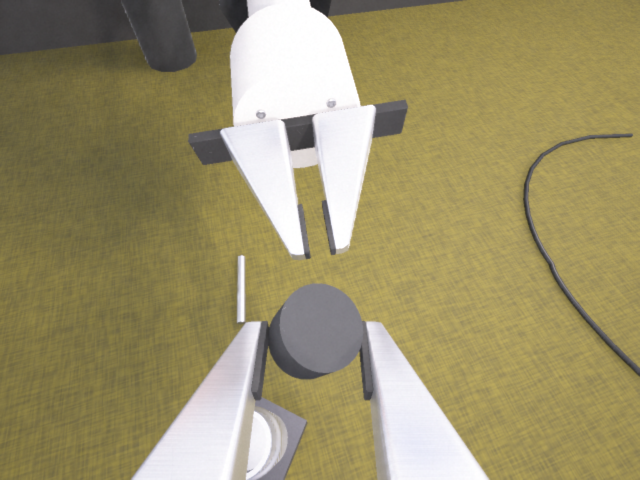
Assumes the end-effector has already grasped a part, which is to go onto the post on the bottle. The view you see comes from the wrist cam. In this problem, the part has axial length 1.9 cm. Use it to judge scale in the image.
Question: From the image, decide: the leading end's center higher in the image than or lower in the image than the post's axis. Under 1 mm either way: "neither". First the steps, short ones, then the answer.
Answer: Leading end at (305, 338), post at (240, 443)
Gap along the axis ≈ 25.8 mm
Pushed straight on, it lands at (306, 352)
Its miss has a component of 90.5 px toward the top of the picture
Scale that way ≈ 2.67 px/mm
Offset = 90.5 / 2.67 = 33.9 mm
Answer: higher
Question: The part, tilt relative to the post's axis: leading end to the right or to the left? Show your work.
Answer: Leading end at (305, 338)
10 mm back along its center line: (313, 331)
If it were straight, that would be at (305, 330)
The difference has a component of 8.8 px to the right
At about 2.86 px/mm, that's 8.8 / 2.86 = 3.1 mm
Its rear end leans asin(3.1 / 10) = 18° that way, so its leading end points to the left
Answer: left
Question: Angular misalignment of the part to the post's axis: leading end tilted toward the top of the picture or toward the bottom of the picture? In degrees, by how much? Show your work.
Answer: Leading end at (305, 338)
10 mm back along its center line: (313, 331)
If it were straight, that would be at (305, 330)
The difference has a component of 0.7 px toward the bottom of the picture
At about 2.88 px/mm, that's 0.7 / 2.88 = 0.2 mm
Its rear end leans asin(0.2 / 10) = 1° that way, so its leading end points toward the top of the picture
Answer: 1° up
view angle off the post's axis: 11°
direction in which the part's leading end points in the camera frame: [-0.33, 0.47, 0.82]
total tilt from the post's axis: 18°
